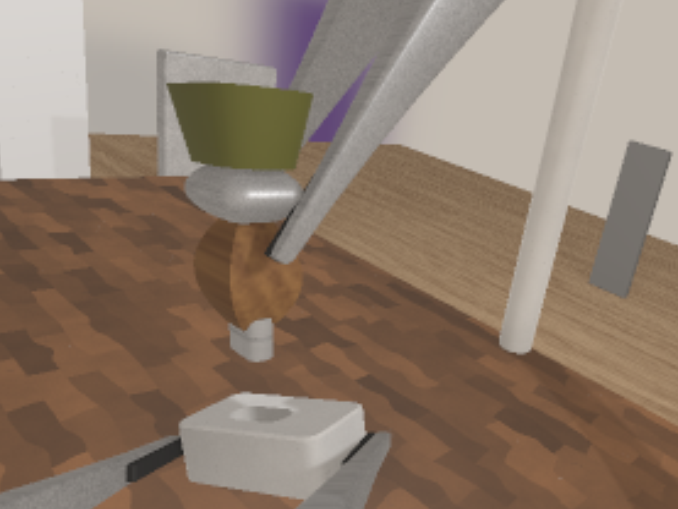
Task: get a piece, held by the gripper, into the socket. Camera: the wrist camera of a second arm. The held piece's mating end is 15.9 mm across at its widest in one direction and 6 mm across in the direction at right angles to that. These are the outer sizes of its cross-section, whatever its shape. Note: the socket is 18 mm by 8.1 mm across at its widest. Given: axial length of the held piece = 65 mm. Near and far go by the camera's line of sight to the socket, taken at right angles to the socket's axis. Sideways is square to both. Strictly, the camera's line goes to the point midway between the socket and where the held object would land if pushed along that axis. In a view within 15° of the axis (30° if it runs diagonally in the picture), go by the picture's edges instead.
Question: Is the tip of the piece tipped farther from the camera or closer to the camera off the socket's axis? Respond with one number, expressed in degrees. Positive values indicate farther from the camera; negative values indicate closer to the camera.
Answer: 7
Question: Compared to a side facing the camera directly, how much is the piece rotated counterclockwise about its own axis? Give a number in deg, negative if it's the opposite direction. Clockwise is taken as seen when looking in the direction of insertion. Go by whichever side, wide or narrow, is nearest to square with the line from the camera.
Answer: 23
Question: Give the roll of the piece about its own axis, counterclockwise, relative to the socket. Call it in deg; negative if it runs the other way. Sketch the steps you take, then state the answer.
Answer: Across its tip, its midline runs from (240, 354) to (262, 349)
Matched to the socket, that would run from (242, 355) to (260, 348)
So it's rolled about 22° clockwise
Answer: -22
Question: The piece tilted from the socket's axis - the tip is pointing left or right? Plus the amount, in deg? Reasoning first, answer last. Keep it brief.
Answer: Tip at (251, 351)
50 mm back along its center line: (242, 155)
If it were straight, that would be at (221, 155)
The difference has a component of 20.6 px right
At about 4.67 px/mm, that's 20.6 / 4.67 = 4.4 mm
Its back end leans asin(4.4 / 50) = 5° that way, so its tip points left
Answer: 5 degrees left
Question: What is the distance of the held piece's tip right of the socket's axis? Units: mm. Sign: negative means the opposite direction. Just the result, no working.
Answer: 0.1
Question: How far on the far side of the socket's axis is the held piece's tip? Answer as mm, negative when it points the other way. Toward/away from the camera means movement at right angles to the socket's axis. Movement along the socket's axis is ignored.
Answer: 0.0
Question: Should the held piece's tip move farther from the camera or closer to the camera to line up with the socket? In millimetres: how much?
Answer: 0.0 mm
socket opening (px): (260, 413)
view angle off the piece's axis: 69 degrees
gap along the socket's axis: 17.1 mm
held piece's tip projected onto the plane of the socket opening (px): (261, 413)
